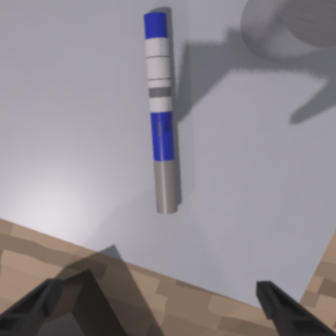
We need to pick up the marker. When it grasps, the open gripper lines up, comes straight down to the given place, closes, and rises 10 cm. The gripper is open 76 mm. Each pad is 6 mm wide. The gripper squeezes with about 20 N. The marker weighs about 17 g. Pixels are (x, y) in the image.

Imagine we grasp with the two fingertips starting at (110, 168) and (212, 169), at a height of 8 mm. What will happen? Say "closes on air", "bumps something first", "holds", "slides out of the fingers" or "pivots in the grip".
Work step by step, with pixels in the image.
Way in: clear.
The fingers overlap it by 8 mm from their tips.
Width at the pads: 15 mm
Once gripped, the pads press on it about 5° from head-on.
Weight: about 17 g
Center of mass: (161, 118), 37 mm horizontally from the middle of where it's gripped
The pads can hold that.
Answer: holds
